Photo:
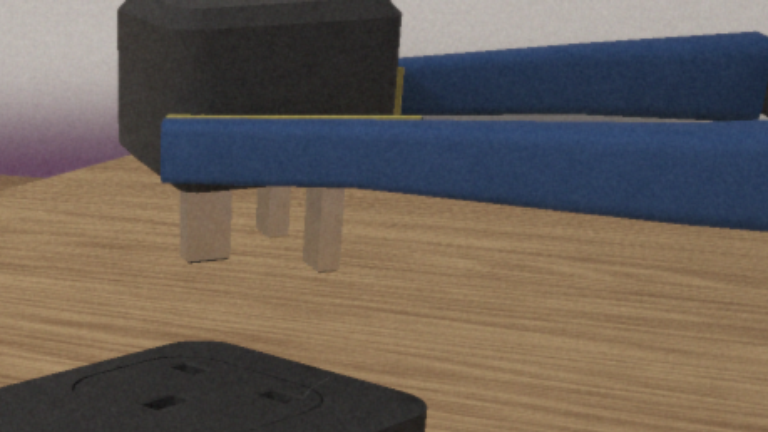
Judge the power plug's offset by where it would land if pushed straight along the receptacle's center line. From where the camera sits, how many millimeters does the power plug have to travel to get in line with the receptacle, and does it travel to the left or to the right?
8 mm, to the left
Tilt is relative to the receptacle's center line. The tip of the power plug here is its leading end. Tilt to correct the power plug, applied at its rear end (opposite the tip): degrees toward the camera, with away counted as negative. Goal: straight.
-5°
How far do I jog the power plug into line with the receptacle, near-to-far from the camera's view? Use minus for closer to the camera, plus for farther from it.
-9 mm
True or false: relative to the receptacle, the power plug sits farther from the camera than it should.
True
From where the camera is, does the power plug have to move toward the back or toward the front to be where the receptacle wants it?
front
